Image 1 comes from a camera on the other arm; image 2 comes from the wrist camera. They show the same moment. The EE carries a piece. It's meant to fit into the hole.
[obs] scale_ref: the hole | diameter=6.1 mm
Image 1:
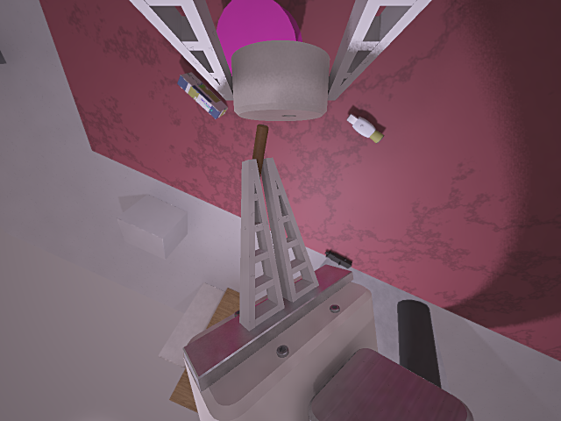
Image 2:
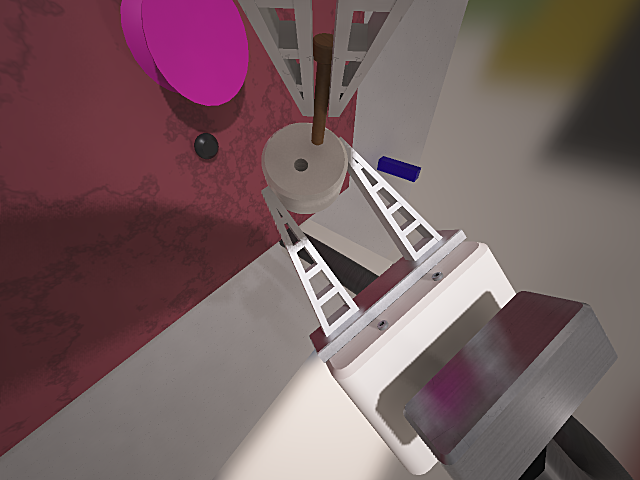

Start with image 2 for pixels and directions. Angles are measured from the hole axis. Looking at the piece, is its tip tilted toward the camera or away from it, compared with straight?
toward

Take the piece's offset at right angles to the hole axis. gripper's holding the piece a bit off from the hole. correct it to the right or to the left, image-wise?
to the left

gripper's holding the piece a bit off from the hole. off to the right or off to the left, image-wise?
to the right

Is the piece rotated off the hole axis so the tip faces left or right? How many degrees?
2.3° left

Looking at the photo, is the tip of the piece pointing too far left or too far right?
It's pointing too far left.

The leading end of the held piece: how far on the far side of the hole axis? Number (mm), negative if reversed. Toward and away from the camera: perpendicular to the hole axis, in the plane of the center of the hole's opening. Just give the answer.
+9.1

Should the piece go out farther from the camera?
No
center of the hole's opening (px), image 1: (288, 115)
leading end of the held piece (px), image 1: (263, 125)
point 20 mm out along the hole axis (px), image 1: (288, 164)
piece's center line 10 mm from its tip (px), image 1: (259, 148)
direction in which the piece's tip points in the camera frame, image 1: [0.20, -0.87, -0.46]
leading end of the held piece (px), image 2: (317, 142)
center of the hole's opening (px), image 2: (301, 165)
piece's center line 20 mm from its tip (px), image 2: (321, 95)
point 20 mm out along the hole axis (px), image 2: (299, 135)
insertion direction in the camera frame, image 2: [-0.05, 0.22, 0.97]
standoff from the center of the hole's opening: 3.3 mm
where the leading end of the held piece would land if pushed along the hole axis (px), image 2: (316, 146)
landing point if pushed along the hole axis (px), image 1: (263, 116)
